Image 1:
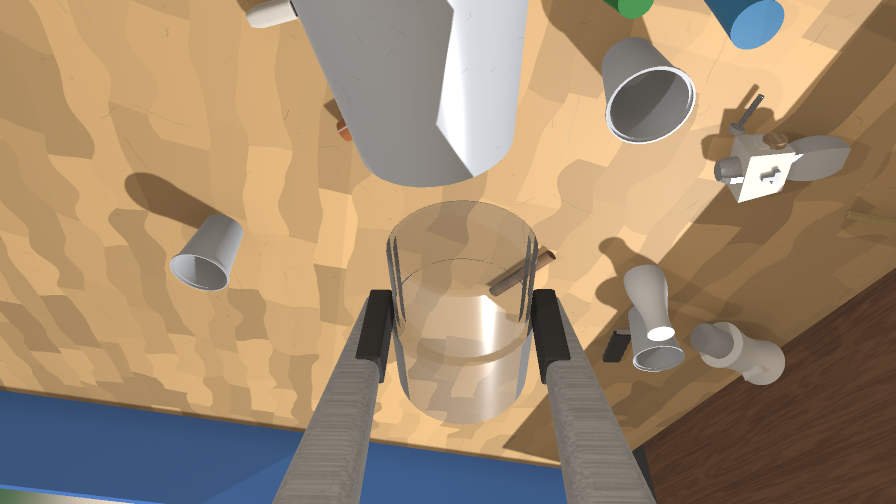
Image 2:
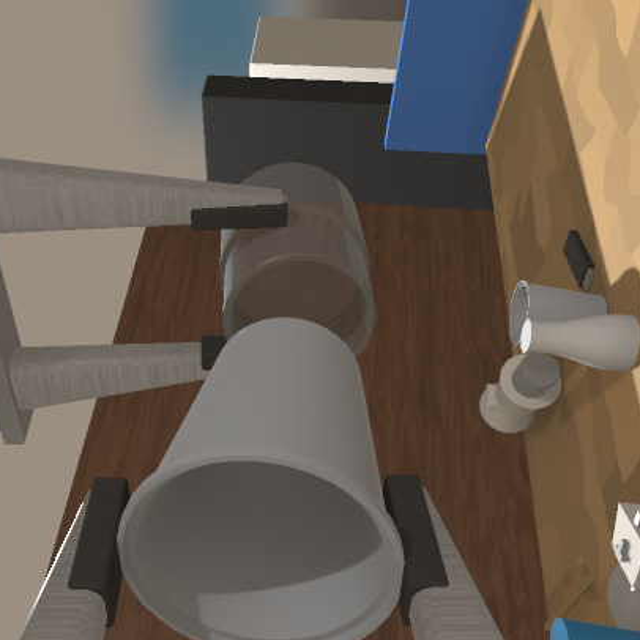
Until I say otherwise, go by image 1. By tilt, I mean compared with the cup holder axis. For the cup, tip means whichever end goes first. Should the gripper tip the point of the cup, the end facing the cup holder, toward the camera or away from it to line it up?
Toward the camera

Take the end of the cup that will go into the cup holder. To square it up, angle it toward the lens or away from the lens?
Toward the lens

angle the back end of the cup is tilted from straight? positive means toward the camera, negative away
+7°

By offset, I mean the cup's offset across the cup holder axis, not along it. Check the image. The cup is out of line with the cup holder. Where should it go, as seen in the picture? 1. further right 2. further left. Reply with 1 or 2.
1

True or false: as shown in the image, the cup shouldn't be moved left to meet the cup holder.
True

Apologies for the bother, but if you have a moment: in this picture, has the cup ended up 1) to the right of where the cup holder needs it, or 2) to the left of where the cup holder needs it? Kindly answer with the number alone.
2

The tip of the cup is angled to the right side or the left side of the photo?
It is angled to the right side.

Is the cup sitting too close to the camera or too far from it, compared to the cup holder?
Too close
